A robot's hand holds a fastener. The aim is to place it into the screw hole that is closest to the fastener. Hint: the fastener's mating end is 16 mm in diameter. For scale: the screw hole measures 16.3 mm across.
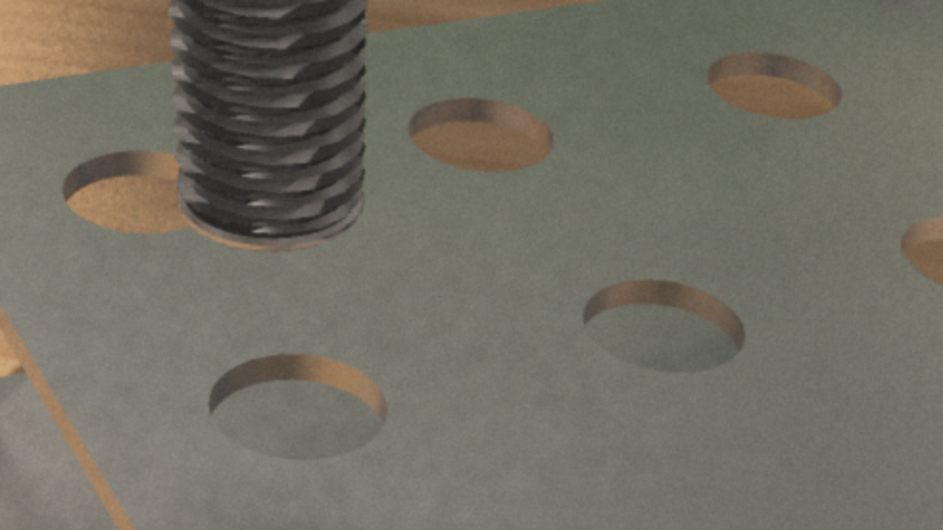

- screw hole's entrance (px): (298, 405)
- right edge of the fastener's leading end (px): (357, 207)
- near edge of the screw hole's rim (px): (296, 459)
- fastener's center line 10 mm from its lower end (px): (270, 99)
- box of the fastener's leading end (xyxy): [183, 161, 357, 252]
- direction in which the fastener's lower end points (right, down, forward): [-0.07, 0.78, 0.63]
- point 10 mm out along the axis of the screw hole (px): (303, 314)
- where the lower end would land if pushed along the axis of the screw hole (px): (261, 421)
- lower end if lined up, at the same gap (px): (310, 190)
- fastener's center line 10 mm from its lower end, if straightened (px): (275, 99)
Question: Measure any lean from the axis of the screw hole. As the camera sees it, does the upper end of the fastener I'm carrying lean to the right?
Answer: No
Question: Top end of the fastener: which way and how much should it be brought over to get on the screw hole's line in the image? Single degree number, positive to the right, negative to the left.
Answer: 2°
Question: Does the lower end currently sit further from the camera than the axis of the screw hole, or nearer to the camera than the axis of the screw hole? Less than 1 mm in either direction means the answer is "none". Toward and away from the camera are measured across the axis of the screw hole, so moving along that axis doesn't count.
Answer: nearer
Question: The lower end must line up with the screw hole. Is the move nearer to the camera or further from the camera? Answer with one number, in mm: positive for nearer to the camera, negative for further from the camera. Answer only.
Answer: -2.8
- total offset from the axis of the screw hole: 4.3 mm
